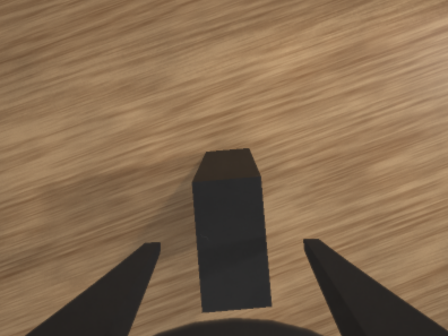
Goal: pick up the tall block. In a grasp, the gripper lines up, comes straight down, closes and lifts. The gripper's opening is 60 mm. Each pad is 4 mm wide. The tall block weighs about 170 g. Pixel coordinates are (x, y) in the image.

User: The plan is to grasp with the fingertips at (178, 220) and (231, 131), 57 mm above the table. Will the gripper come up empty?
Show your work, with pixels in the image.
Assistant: Way in: clear.
The fingers overlap it by 44 mm from their tips.
They meet a corner or a slope.
That's too steep for friction to hold.
Answer: Yes.
